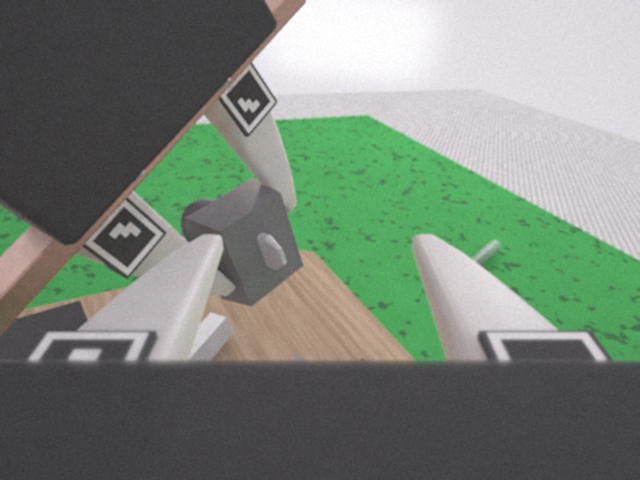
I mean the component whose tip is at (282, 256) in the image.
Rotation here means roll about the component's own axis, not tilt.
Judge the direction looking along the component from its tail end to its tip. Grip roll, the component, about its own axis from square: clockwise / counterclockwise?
counterclockwise
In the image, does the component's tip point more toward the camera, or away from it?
toward
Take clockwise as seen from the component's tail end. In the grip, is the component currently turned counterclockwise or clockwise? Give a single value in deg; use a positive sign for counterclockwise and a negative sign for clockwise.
+20
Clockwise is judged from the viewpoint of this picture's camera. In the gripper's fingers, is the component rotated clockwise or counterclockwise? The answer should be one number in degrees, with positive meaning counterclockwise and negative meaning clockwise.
-20
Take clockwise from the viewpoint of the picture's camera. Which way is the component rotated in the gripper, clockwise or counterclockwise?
clockwise
